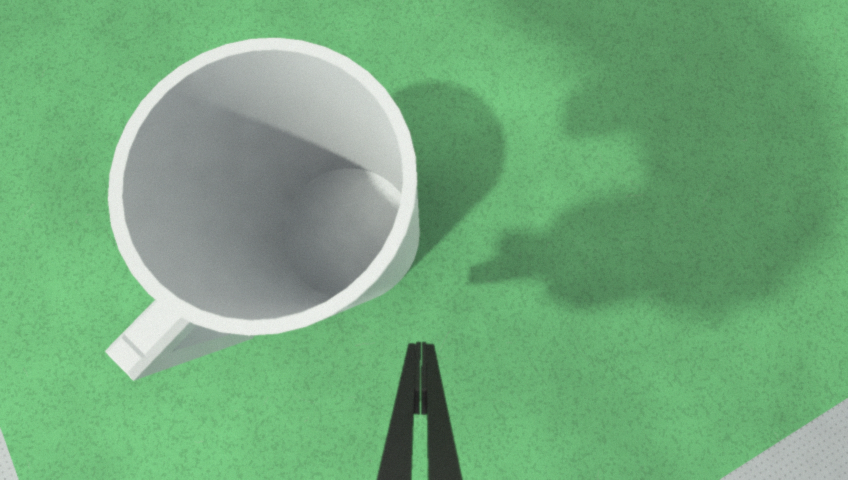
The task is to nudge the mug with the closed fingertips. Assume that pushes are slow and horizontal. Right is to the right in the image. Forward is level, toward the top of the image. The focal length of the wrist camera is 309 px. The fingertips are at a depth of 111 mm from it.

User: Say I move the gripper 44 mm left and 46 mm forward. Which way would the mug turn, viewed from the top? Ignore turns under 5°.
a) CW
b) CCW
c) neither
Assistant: c

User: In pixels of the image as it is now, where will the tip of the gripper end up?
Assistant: (304, 224)

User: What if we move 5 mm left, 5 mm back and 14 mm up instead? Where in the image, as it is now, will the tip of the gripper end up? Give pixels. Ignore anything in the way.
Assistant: (404, 378)

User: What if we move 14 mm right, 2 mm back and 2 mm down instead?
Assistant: (458, 356)
